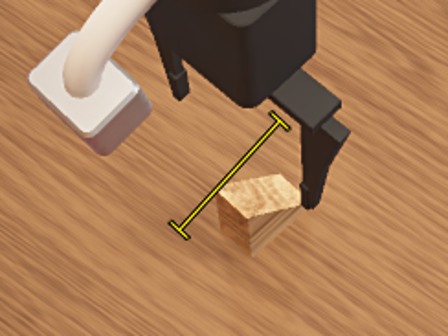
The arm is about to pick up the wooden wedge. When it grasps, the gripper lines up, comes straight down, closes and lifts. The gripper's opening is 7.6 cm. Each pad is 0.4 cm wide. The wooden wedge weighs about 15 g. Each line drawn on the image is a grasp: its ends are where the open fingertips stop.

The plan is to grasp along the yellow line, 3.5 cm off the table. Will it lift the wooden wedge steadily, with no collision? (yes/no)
no
